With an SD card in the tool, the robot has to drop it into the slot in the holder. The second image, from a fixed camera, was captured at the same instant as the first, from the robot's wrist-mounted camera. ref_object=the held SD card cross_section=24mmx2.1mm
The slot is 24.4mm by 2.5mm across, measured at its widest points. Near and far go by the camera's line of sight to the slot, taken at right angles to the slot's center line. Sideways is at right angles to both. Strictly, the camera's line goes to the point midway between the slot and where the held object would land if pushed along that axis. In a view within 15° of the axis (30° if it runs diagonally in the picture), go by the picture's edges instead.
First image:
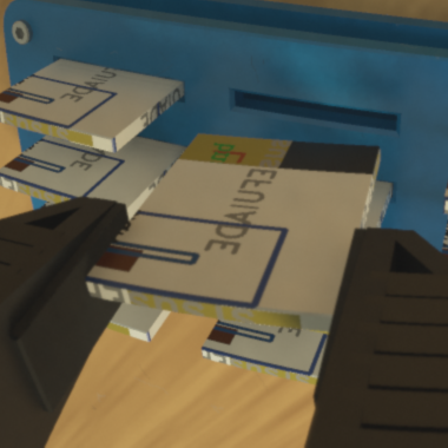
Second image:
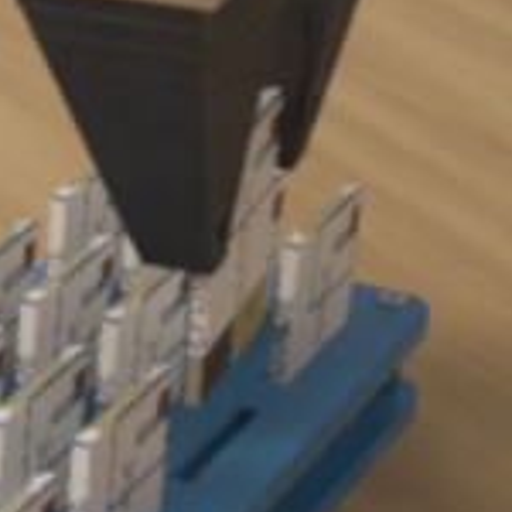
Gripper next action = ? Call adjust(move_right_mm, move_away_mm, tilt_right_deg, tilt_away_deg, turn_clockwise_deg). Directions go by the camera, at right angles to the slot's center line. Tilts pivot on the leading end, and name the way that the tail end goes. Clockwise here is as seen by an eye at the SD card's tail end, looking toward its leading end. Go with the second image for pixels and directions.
adjust(0.0, 0.0, 1, 5, 3)

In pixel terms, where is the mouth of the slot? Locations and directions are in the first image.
x=311, y=112

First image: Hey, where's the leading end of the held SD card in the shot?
x=287, y=147

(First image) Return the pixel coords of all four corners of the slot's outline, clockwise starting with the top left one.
x=232, y=92, x=396, y=116, x=395, y=132, x=233, y=107

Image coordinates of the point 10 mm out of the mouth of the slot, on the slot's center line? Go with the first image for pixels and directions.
x=289, y=143

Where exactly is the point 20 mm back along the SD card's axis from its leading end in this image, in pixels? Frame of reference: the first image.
x=241, y=235

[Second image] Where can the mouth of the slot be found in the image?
x=216, y=439

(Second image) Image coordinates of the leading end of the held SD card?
x=224, y=362

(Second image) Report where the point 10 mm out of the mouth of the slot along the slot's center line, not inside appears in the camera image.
x=223, y=369

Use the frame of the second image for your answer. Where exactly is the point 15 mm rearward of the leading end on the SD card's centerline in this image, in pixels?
x=232, y=255

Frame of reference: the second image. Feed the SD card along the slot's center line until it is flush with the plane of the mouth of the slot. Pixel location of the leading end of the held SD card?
x=216, y=439

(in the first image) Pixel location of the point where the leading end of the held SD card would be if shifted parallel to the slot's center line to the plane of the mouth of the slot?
x=311, y=112
